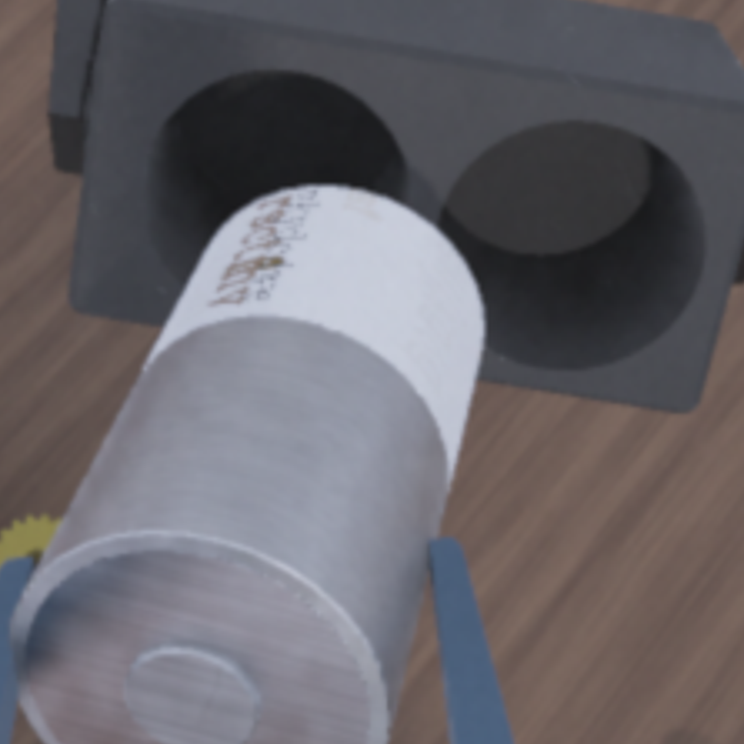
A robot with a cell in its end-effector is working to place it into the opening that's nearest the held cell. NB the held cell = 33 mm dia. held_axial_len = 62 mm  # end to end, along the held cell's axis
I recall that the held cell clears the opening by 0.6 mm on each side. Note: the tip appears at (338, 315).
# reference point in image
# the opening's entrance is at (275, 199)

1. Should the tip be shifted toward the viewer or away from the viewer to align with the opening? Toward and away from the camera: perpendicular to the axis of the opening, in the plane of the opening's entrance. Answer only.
toward
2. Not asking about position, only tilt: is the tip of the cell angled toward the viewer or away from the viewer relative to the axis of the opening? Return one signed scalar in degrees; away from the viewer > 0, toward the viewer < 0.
-8
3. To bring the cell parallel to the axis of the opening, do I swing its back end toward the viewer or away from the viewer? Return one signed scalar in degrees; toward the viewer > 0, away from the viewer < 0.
+8
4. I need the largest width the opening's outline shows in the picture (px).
271 px
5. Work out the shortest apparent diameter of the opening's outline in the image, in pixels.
251 px
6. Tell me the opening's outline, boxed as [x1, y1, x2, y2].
[141, 69, 411, 322]
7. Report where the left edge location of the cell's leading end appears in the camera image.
(197, 287)
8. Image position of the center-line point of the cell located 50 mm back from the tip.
(227, 606)
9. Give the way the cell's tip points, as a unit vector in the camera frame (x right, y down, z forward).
[0.21, -0.46, 0.86]
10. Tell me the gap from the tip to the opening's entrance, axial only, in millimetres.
26.0 mm
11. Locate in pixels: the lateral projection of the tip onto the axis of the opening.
(262, 282)
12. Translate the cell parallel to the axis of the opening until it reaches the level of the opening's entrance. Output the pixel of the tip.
(343, 229)
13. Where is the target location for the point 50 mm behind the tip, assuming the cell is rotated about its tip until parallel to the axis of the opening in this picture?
(322, 556)
